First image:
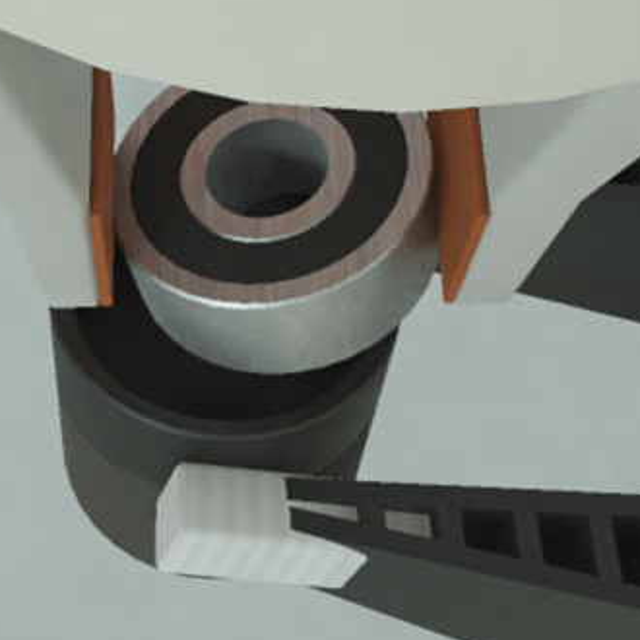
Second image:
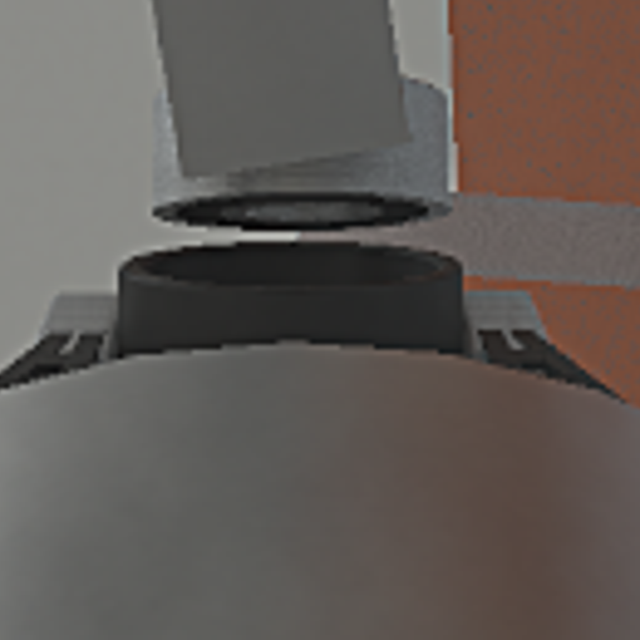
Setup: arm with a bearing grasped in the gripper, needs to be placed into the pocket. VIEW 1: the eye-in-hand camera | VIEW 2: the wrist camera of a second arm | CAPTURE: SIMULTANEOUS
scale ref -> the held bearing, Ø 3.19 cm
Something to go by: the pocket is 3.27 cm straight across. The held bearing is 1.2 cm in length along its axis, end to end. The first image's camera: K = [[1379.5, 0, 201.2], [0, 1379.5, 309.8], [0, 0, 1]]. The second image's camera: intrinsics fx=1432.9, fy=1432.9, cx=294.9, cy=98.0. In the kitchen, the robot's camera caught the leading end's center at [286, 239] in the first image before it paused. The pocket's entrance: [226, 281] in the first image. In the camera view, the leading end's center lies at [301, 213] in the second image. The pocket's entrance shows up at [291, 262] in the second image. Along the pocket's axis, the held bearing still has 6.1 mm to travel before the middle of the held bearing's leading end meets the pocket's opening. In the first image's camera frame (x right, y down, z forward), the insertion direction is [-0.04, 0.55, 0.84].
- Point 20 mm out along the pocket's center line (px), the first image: [237, 161]
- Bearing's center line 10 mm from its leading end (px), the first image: [270, 180]
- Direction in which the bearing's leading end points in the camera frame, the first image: [0.20, 0.53, 0.82]
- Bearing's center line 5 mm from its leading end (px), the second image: [301, 166]
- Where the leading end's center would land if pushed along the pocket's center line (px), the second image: [302, 270]
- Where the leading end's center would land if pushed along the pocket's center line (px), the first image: [281, 273]
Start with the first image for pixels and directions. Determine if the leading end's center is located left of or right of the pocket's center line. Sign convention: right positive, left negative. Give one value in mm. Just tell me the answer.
+5.7
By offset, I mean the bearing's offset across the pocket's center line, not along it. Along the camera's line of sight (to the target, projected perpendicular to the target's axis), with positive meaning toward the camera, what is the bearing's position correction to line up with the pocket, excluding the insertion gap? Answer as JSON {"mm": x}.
{"mm": 1.9}
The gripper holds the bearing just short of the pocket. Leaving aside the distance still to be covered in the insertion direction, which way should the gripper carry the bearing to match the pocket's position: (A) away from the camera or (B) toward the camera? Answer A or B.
B
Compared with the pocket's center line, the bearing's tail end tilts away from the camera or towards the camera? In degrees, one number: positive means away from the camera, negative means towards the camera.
-2.0
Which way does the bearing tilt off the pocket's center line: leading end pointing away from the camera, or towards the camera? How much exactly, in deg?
Away, 2.0 degrees
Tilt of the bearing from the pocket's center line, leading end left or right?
Right
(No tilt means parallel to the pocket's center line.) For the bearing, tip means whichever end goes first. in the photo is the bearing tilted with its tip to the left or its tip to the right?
right
